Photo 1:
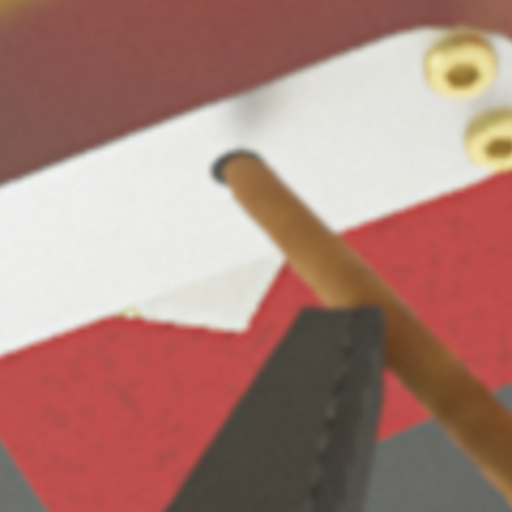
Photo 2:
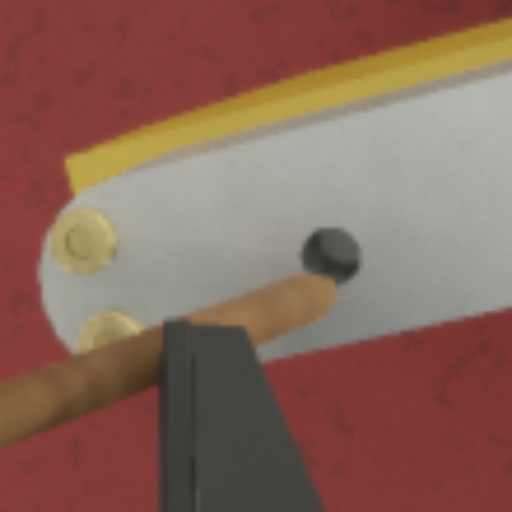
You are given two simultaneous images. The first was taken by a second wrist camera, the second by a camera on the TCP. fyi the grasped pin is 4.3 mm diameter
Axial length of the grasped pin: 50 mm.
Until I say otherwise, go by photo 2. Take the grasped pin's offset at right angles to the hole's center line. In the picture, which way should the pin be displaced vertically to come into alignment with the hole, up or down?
Up

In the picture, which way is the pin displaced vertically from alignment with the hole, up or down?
Down

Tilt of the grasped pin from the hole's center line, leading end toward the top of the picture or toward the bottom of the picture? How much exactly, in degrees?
Up, 5°

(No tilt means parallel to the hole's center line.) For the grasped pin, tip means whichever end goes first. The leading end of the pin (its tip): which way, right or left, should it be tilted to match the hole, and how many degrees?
Left, 26°
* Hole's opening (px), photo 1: (238,169)
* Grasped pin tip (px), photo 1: (237,168)
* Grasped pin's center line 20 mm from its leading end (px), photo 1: (371,309)
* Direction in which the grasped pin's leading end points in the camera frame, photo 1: [-0.56, -0.56, 0.61]
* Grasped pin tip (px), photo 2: (325,290)
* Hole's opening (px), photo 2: (331,256)
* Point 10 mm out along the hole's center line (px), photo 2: (315,275)
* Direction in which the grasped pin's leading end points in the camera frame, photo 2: [0.70, -0.21, 0.68]
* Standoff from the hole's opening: 2.3 mm
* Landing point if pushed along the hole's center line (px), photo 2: (328,285)
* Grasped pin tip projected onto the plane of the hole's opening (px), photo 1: (235,148)
